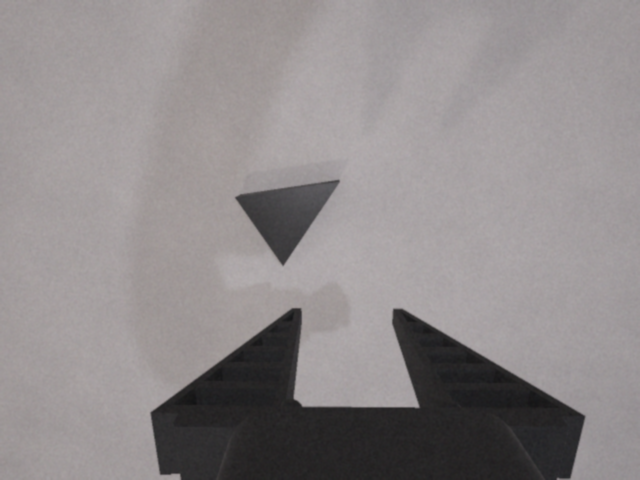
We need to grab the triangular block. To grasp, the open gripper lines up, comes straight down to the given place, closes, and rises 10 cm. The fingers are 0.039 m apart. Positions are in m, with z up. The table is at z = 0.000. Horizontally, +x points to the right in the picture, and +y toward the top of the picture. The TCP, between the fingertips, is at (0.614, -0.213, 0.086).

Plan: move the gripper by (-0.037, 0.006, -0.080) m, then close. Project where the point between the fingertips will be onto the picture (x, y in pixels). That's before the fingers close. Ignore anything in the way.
(283, 248)

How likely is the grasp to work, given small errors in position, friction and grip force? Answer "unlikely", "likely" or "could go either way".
could go either way

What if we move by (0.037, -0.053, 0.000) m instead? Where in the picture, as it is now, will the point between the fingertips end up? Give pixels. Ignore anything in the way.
(423, 418)

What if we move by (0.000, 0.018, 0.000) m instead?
(347, 276)

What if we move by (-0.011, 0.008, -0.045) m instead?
(321, 263)

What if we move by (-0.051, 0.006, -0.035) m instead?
(246, 272)
